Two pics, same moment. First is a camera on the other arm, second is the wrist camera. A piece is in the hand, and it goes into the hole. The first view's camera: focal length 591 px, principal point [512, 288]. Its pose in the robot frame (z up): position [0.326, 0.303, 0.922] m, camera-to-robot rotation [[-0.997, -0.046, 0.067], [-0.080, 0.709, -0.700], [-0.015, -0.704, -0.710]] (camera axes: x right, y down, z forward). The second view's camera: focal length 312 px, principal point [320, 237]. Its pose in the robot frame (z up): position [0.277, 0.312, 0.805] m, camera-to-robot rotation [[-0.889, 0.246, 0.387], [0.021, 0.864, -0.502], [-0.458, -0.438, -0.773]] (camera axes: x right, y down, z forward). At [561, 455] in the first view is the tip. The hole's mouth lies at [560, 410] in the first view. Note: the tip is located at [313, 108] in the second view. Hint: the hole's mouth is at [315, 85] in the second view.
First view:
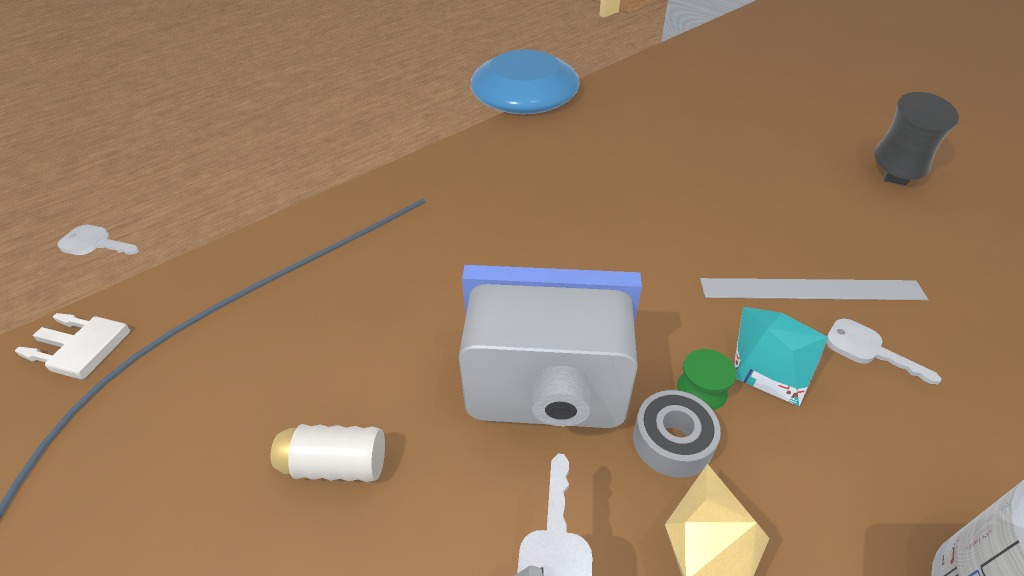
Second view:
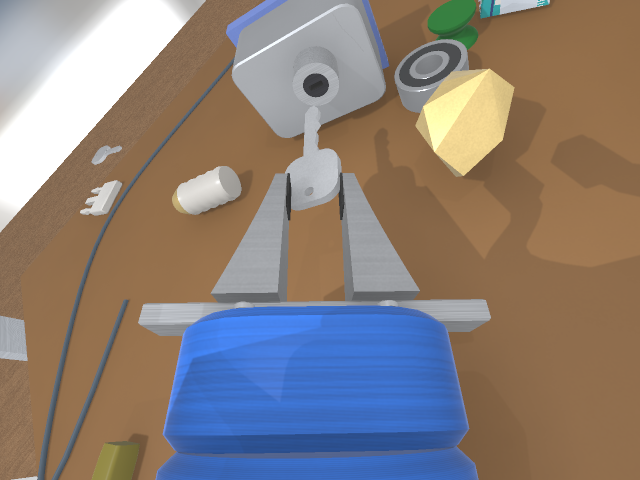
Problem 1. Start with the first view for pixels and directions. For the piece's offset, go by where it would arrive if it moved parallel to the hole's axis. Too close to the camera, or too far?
Too close.

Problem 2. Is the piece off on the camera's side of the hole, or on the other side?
the camera's side

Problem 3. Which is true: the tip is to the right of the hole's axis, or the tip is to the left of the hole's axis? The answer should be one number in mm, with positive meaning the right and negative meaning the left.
0

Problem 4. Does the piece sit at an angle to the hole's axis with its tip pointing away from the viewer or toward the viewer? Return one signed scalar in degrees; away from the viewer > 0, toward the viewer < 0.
+0.2

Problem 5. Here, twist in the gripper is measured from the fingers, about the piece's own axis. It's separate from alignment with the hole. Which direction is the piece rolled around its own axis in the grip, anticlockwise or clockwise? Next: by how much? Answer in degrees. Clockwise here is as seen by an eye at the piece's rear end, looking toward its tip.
anticlockwise, 27.9°
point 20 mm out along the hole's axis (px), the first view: [559, 456]
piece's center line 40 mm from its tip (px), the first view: [554, 568]
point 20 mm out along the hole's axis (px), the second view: [316, 112]
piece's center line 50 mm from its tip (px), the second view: [311, 198]
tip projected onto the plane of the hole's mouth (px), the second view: [312, 78]
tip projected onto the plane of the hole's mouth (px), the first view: [562, 405]

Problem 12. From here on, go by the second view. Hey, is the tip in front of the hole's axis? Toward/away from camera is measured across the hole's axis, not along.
yes

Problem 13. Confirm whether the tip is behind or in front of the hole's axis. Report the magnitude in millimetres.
in front, 4 mm
